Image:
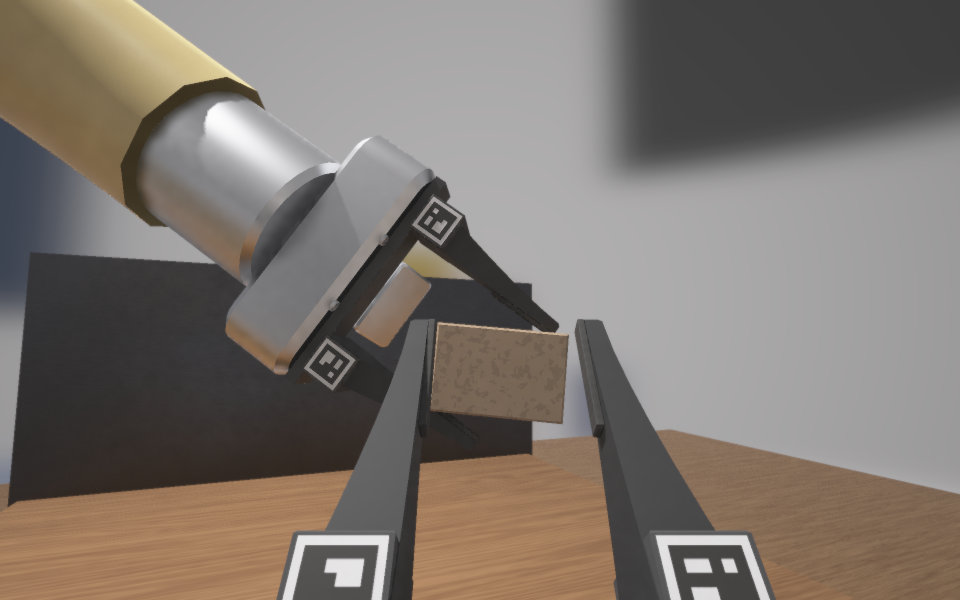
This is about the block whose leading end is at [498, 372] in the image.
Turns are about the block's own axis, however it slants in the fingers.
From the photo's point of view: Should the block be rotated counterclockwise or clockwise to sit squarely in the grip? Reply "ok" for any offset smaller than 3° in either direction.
Clockwise

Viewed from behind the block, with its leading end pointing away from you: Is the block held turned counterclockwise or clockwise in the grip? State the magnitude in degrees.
31° clockwise

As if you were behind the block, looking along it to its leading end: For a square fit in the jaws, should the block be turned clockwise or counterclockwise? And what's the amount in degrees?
31° counterclockwise
